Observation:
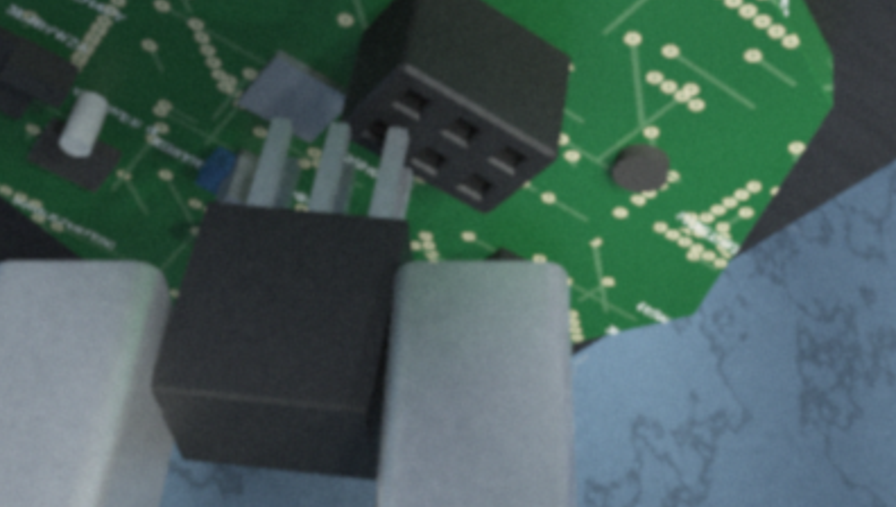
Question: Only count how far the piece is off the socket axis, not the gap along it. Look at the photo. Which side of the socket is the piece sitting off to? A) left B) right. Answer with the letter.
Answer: A
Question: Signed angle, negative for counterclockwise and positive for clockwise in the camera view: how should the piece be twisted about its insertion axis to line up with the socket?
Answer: 37°
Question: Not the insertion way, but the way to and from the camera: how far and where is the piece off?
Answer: 2.3 mm too far from the camera
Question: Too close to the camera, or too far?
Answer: Too far.
